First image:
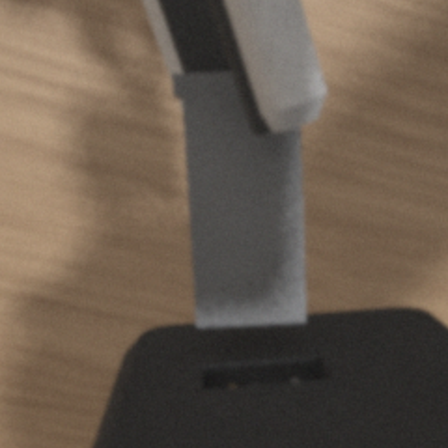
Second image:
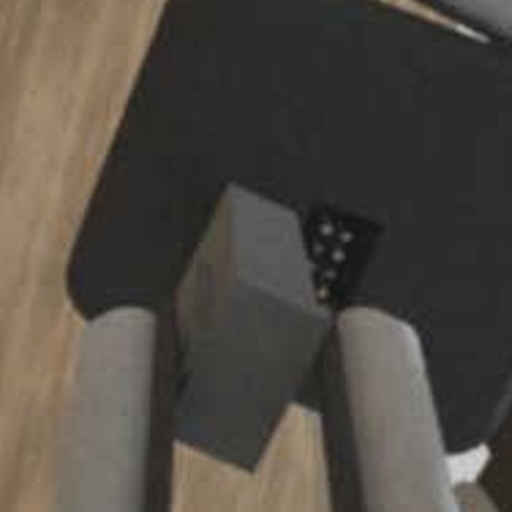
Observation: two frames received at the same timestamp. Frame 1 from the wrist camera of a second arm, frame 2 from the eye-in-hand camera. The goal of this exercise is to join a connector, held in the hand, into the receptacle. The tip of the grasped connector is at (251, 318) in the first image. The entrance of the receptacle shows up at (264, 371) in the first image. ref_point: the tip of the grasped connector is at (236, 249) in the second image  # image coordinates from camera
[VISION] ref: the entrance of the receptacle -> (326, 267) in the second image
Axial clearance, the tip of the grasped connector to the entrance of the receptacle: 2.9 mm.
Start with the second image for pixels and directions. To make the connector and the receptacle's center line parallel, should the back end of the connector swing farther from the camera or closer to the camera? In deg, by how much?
Farther, 1°

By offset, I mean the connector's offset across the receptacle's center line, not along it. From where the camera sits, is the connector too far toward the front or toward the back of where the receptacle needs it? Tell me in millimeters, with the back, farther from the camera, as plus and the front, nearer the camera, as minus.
-4.1 mm

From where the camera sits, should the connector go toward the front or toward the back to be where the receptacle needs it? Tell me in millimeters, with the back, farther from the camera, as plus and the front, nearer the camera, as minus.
+4.1 mm

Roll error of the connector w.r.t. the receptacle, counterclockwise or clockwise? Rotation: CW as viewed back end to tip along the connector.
Clockwise

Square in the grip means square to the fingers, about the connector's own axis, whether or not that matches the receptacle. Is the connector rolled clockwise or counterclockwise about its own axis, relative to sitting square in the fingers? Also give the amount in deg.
Clockwise, 25°
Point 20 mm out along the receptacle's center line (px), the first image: (250, 153)
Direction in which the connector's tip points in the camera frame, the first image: [0.04, 0.97, 0.23]
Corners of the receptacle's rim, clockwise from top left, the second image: (314, 199), (385, 226), (337, 334), (267, 308)
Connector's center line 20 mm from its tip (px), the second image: (243, 349)
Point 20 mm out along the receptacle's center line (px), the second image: (352, 372)
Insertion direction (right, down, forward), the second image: [0.04, -0.16, 0.99]
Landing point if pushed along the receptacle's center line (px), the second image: (235, 237)
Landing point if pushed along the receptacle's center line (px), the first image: (253, 345)
